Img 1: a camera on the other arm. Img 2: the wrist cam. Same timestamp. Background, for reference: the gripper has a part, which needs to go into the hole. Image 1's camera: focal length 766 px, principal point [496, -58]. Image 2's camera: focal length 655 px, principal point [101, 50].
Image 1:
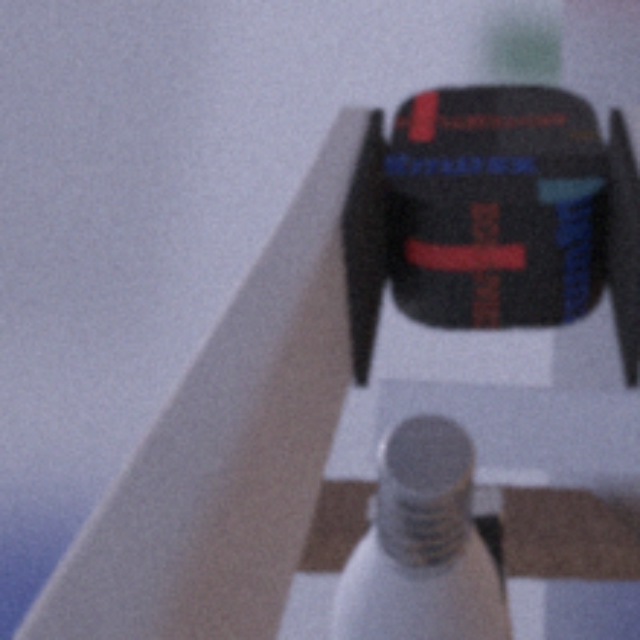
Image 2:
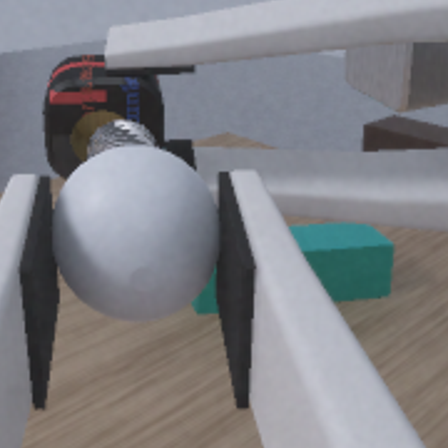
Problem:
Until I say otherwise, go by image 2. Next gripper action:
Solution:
Tilt the part's rear end 3° left and 4° away from the camera, pivoting on its leading end. Shift the part 4.1 mm left and 11.5 mm away from the camera. Then guide it straight in.
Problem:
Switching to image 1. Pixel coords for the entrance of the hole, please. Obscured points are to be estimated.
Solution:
[508, 254]
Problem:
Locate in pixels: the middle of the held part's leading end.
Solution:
[428, 451]
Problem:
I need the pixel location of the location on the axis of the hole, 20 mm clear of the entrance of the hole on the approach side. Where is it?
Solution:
[508, 372]
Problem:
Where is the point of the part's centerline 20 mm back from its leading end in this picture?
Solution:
[421, 563]
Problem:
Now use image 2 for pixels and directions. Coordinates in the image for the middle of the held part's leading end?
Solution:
[121, 152]
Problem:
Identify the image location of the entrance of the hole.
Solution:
[102, 140]
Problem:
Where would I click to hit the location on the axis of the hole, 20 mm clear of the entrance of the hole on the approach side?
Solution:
[102, 181]
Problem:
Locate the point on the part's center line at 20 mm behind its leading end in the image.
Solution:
[130, 200]
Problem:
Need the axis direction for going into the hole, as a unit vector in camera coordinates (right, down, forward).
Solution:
[0.01, -0.31, 0.95]
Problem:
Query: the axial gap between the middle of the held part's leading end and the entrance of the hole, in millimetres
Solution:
29.0 mm
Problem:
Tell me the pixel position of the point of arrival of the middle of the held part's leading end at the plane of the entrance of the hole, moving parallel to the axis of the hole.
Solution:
[119, 95]
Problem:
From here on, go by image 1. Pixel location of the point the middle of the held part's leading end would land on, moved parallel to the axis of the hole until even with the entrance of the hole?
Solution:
[422, 277]
